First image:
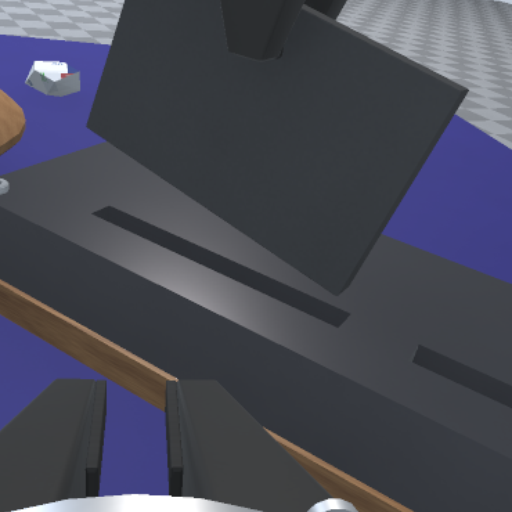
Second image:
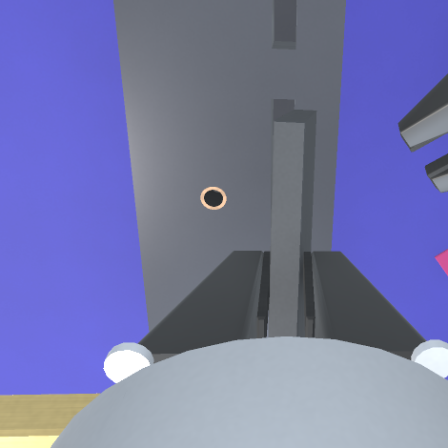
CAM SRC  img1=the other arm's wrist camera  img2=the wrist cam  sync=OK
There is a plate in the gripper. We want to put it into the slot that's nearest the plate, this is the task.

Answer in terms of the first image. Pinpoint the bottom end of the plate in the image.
(209, 202)

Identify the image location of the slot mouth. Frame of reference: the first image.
(211, 259)

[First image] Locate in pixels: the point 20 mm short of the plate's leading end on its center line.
(248, 114)

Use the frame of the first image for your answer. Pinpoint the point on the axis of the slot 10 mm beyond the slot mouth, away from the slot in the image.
(217, 220)

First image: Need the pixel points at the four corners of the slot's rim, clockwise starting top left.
(90, 213), (109, 205), (351, 313), (338, 328)

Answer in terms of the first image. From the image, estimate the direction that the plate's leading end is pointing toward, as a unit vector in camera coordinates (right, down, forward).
[-0.36, 0.79, 0.50]

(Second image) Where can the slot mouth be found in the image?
(281, 199)

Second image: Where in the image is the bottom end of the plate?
(301, 222)

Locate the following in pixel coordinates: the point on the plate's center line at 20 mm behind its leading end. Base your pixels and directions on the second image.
(294, 244)

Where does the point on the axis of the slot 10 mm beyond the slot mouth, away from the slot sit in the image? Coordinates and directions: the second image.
(280, 213)

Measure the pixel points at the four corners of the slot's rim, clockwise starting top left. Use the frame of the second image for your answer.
(271, 98), (294, 99), (290, 285), (270, 285)

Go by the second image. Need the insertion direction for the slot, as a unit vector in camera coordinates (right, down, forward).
[-0.07, -0.38, 0.92]

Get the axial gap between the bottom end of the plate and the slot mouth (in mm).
16.3

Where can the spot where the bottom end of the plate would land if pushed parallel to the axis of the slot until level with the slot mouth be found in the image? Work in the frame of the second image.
(300, 198)

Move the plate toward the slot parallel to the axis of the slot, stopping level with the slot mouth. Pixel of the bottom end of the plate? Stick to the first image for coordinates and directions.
(198, 270)

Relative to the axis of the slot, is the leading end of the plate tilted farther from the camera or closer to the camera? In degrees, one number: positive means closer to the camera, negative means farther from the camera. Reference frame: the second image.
-12

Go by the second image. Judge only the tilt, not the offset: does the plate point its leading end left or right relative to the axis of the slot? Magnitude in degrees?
6 deg right

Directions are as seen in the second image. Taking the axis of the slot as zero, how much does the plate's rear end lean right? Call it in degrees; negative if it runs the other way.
-6

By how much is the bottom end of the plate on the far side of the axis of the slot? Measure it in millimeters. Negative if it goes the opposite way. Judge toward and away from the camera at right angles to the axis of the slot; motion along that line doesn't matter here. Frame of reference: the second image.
-0.5

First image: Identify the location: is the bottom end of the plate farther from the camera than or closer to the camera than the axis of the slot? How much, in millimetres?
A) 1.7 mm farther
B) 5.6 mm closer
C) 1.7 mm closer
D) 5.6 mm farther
B
